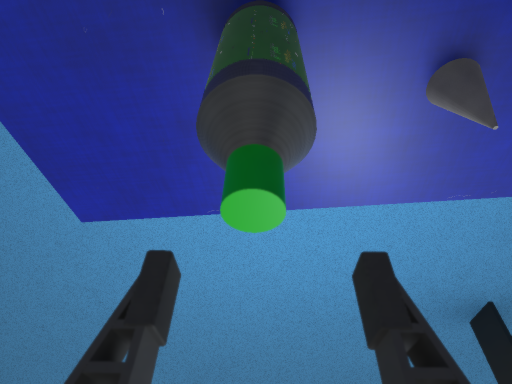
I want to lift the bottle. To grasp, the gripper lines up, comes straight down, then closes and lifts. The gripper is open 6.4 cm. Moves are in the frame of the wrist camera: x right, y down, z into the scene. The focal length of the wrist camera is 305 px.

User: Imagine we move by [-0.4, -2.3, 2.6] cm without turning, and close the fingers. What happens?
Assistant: It's held firmly, and lifts cleanly.

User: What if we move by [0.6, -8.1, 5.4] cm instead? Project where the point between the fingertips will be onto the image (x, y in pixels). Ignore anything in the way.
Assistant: [274, 90]

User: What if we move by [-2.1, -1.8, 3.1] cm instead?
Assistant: [218, 208]
